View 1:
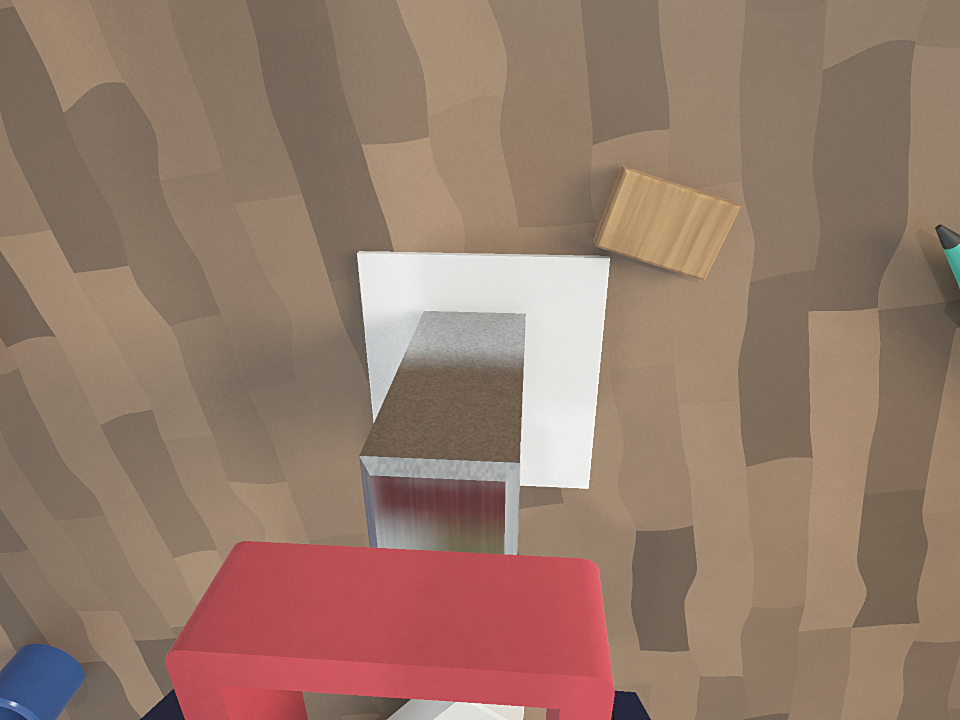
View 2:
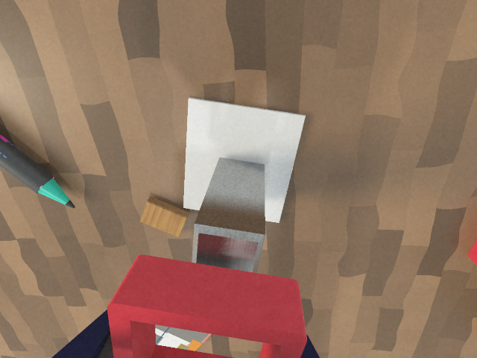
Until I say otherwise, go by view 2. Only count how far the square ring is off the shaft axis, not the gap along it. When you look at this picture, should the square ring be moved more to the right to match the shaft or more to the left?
right
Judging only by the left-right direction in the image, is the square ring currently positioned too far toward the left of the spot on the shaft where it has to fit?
Yes
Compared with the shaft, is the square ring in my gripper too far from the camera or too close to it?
It's too close to the camera.
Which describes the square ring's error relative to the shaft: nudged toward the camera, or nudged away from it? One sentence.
It's nudged toward the camera.
